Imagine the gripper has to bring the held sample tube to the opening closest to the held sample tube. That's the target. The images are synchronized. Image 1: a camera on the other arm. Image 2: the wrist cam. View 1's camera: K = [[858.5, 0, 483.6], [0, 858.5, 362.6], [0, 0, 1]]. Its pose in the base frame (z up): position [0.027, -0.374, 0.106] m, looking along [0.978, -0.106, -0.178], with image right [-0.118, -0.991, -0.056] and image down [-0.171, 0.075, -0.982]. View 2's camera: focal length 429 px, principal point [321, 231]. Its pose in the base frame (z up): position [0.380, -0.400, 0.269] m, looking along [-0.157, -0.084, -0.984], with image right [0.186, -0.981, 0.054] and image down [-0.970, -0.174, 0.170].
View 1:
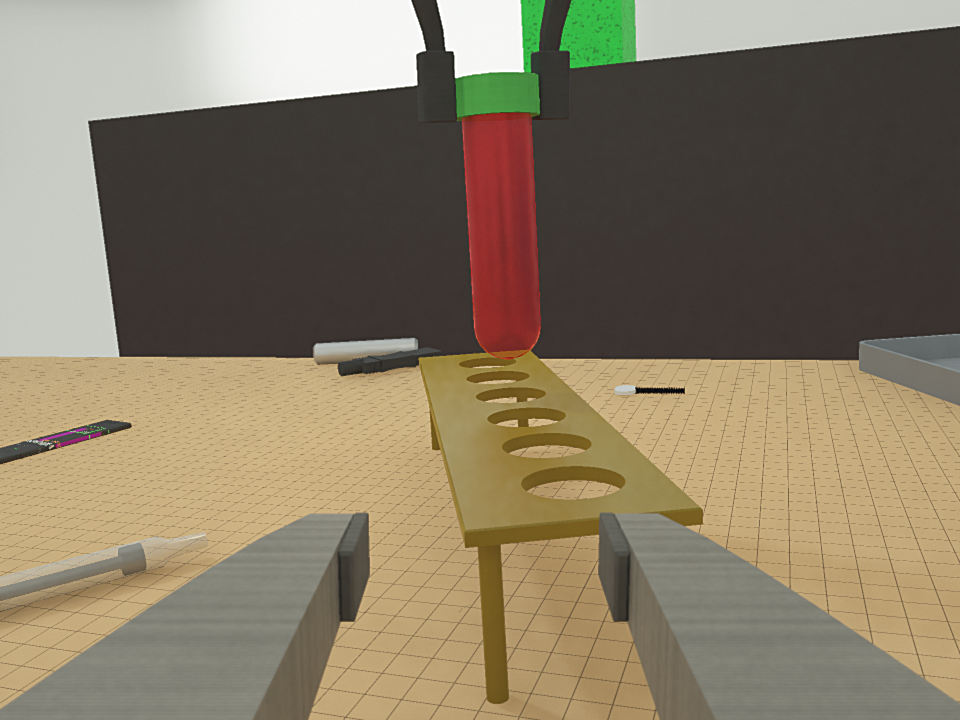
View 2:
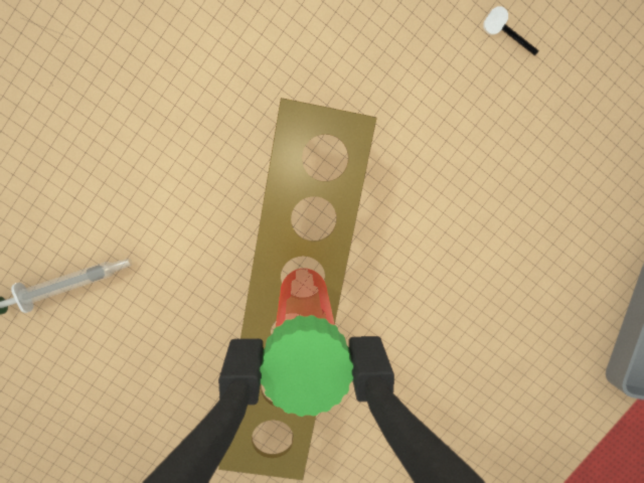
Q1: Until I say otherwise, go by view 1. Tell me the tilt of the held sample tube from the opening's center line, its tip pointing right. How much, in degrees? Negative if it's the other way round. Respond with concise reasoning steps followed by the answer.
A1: Tip at [509, 358]
50 mm back along its center line: [501, 211]
If it were straight, that would be at [501, 211]
The difference has a component of 0.1 px left
At about 2.99 px/mm, that's 0.1 / 2.99 = 0.0 mm
Its tail end leans asin(0.0 / 50) = 0° that way
=> 0
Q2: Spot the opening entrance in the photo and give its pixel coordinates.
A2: [510, 394]
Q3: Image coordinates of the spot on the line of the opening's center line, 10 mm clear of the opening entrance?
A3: [509, 366]
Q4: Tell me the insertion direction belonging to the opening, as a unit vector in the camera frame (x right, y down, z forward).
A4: [0.06, 0.98, 0.18]
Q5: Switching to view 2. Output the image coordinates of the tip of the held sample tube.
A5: [303, 284]
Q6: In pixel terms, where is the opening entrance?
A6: [302, 278]
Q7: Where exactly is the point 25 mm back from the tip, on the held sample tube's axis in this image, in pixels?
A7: [304, 300]
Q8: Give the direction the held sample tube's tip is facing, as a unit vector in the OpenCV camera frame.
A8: [-0.05, -0.17, 0.98]
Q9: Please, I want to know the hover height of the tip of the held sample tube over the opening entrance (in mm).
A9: 12.9
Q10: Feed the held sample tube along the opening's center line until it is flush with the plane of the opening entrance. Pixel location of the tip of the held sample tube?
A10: [303, 277]
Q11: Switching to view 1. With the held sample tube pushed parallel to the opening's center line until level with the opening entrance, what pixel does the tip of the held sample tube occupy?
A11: [510, 394]
